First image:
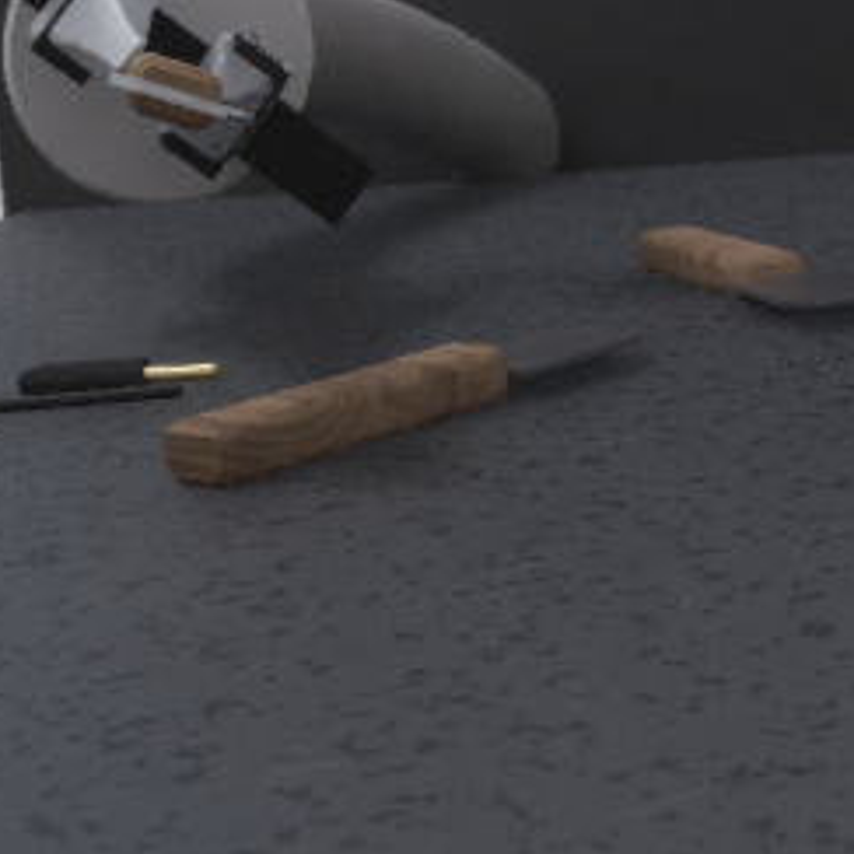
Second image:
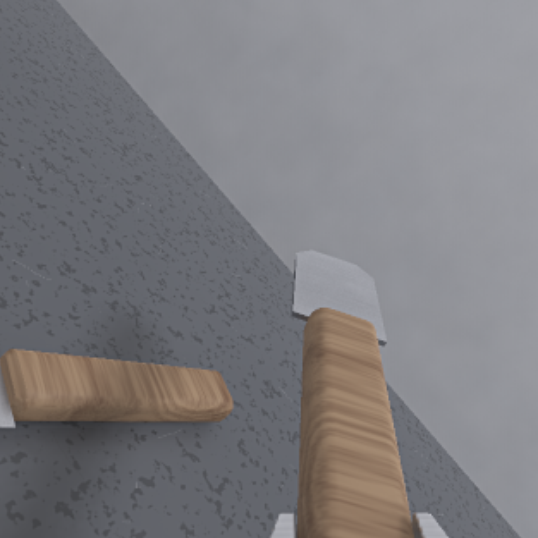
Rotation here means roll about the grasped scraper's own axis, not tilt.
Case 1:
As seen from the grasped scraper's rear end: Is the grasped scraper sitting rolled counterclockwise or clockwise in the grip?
Clockwise

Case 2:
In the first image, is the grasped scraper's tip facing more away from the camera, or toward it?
Toward
